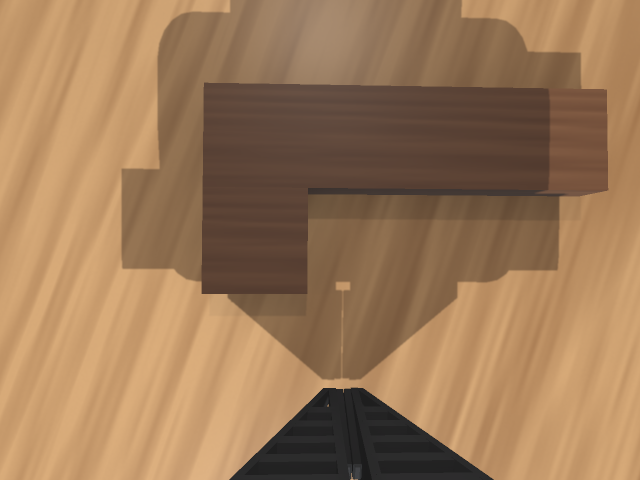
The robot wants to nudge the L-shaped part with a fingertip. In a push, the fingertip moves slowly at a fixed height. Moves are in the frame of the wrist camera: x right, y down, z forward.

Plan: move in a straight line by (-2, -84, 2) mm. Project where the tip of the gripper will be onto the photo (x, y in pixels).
(336, 80)

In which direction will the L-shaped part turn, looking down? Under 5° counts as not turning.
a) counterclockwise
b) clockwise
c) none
b
